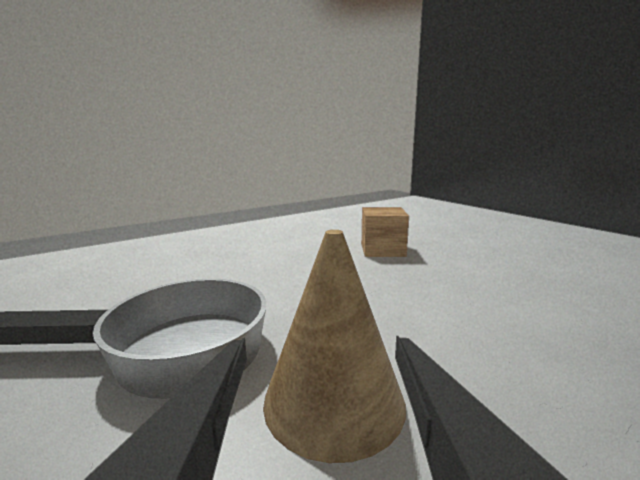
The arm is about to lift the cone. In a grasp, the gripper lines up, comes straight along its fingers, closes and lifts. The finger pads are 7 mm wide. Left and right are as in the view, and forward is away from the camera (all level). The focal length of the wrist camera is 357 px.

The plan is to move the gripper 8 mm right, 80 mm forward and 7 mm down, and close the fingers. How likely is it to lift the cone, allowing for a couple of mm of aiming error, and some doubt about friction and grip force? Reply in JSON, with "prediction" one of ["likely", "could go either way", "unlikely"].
{"prediction": "could go either way"}
